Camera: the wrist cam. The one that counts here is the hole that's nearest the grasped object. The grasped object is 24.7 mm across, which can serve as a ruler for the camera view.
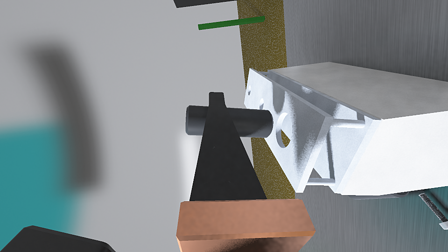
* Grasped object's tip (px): (268, 124)
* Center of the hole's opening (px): (283, 130)
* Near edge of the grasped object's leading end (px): (273, 124)
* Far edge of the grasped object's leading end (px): (263, 123)
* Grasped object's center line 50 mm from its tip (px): (211, 121)
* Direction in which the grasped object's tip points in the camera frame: [0.99, 0.04, 0.15]
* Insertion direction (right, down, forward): [0.99, 0.05, 0.10]
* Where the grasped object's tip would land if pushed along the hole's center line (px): (279, 124)
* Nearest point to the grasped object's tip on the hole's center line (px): (271, 129)

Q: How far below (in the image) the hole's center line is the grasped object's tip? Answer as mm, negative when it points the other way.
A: -5

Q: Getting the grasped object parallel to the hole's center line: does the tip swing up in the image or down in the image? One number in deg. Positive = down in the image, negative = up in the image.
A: 0

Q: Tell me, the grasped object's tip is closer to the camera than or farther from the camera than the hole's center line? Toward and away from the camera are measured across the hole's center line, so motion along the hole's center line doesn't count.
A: Farther

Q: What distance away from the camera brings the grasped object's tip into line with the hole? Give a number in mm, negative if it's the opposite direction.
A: -8
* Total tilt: 3°
